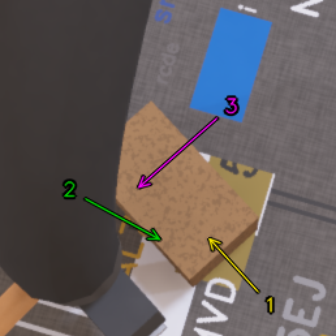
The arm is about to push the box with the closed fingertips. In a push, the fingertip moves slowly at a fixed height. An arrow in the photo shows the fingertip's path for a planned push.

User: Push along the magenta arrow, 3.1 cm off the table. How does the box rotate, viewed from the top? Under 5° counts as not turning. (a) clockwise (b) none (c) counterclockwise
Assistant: c
